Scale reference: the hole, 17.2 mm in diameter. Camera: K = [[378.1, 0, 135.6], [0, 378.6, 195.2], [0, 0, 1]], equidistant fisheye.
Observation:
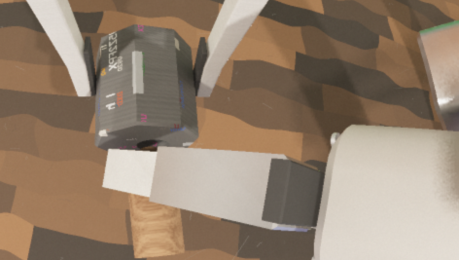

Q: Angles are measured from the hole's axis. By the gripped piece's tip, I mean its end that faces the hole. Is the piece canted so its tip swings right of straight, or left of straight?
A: Left
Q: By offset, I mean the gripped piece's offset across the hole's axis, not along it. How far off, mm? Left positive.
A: 2.5 mm
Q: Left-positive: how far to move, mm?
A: -2.5 mm
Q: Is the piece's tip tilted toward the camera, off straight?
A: Yes.
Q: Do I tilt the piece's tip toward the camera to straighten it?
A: No.
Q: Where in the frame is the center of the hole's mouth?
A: (153, 145)
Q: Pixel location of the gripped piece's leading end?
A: (148, 148)
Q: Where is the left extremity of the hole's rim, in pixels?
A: (136, 145)
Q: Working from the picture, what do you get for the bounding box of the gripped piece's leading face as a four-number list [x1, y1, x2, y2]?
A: [140, 146, 156, 150]
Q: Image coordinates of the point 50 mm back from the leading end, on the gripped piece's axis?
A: (158, 245)
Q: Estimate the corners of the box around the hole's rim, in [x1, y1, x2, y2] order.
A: [136, 139, 169, 150]
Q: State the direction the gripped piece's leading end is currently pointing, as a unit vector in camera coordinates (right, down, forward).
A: [-0.10, -0.99, 0.13]
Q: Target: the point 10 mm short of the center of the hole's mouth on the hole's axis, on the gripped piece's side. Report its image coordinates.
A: (153, 163)
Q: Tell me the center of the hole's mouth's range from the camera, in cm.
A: 19.5 cm
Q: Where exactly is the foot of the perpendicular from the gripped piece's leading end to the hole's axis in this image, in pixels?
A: (153, 147)
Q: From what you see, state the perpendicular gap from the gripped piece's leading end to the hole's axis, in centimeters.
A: 0.31 cm
